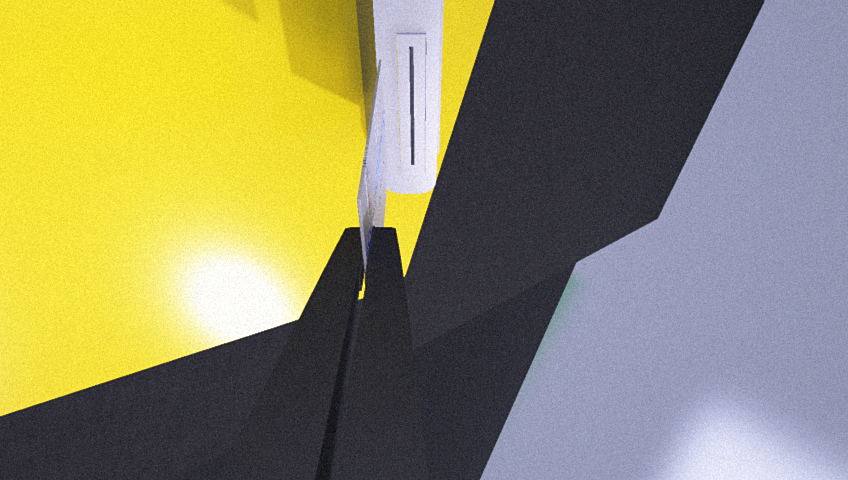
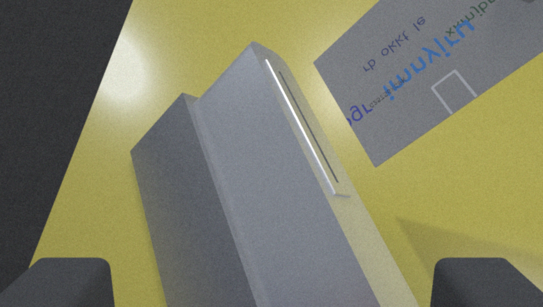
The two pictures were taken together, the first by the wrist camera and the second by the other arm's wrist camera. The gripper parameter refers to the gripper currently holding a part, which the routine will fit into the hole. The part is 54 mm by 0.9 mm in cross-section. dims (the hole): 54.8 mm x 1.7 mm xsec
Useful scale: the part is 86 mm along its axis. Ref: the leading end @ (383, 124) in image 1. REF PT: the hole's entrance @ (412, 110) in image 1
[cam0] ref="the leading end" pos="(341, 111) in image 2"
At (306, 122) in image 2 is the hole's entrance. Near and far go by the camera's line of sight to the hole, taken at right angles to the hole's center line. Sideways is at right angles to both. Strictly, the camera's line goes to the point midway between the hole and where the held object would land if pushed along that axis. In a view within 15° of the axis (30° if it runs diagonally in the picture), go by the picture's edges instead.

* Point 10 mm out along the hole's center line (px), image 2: (325, 105)
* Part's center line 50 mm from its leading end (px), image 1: (375, 198)
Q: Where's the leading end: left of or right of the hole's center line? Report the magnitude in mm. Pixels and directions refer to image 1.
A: Left, 11.3 mm
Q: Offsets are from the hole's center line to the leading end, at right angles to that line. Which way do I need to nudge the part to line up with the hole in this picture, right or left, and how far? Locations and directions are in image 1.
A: Right, 11.3 mm
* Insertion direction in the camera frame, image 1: [0.00, -0.66, 0.75]
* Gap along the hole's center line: 10.5 mm
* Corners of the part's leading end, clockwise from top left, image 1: (379, 62), (381, 62), (387, 175), (385, 175)
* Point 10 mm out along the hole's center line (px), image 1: (411, 122)
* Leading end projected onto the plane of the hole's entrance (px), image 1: (385, 111)
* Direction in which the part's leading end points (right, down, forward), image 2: [-0.68, 0.57, 0.46]
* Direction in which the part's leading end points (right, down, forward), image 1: [0.00, -0.66, 0.75]
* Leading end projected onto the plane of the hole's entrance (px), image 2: (321, 127)
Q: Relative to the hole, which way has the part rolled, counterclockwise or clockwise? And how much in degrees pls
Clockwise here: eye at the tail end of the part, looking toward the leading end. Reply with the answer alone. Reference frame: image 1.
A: 0.0°
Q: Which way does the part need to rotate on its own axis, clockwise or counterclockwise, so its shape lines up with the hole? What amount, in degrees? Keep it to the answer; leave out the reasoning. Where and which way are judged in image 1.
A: 0.0°
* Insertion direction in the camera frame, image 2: [-0.68, 0.57, 0.46]
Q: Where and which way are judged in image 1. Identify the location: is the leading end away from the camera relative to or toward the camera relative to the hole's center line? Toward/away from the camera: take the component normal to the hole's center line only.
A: Away
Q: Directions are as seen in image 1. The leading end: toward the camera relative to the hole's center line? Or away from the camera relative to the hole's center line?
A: Away
